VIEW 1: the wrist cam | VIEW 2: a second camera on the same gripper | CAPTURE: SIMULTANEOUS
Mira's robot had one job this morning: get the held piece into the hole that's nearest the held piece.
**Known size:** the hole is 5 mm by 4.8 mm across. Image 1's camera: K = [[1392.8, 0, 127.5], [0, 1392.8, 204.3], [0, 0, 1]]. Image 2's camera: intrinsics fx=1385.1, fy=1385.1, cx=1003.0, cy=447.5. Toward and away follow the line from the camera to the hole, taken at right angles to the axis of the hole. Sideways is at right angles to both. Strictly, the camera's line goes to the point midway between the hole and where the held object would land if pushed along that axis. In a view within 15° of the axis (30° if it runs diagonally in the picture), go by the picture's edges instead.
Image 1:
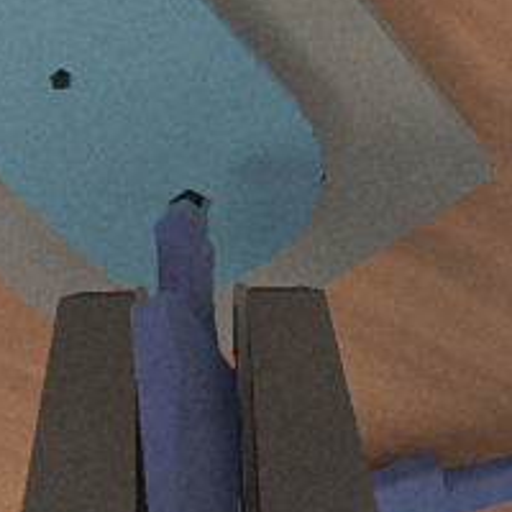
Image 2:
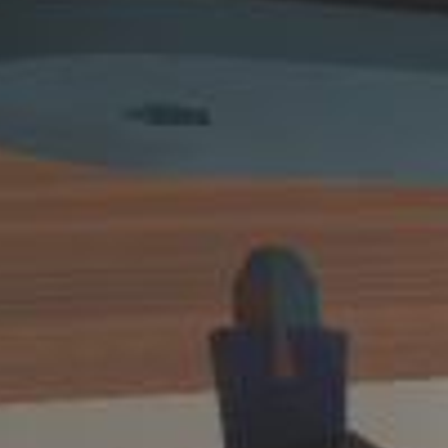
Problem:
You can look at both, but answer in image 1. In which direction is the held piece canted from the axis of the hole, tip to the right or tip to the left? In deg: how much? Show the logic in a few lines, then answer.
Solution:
Tip at (184, 207)
30 mm back along its center line: (190, 435)
If it were straight, that would be at (222, 413)
The difference has a component of 35.6 px to the left
At about 12.18 px/mm, that's 35.6 / 12.18 = 2.9 mm
Its rear end leans asin(2.9 / 30) = 6° that way, so its tip points to the right
Final answer: Right, 6 degrees
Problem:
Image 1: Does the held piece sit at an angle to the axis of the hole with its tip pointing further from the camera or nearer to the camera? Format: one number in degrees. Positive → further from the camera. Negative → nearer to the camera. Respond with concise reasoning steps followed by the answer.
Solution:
If it were straight, the held piece would be seen about 35° from end-on
It's seen about 39° from end-on
Its rear end leans 39 - 35 = 4° further from the camera, so its tip points nearer to the camera
Final answer: -4
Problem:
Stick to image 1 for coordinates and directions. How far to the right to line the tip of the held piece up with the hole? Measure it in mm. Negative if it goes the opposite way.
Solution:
0.5
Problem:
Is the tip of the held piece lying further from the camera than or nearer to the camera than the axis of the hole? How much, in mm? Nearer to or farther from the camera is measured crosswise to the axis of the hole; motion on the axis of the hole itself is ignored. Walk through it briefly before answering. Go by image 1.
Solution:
Image 1: tip at (184, 207), hole at (189, 208)
Image 2: tip at (273, 251), hole at (169, 115)
Let g be the gap along the axis, d the offset away from image 1's camera, and s the offset to the right in image 1
s ≈ -0.5 mm
In image 1 it looks -0.2 mm out along the axis: 0.57 g + 0.82 d = -0.2
In image 2 it looks 7.6 mm out along the axis: 0.97 g - 0.12 d + 0.21 s = 7.6
Solving: g = 7.3 mm, d = -5.3 mm
Final answer: Nearer, 5.3 mm
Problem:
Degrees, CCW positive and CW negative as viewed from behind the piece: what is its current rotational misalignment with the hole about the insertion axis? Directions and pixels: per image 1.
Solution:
-9°
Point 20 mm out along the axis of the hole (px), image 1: (211, 328)
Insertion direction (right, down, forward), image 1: [-0.07, -0.56, 0.83]
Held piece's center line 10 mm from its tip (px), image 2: (285, 417)
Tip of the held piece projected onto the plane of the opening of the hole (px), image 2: (264, 129)
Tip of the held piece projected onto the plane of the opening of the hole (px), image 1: (176, 168)
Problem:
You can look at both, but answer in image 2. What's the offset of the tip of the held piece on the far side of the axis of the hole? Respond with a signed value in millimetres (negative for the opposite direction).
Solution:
2.3
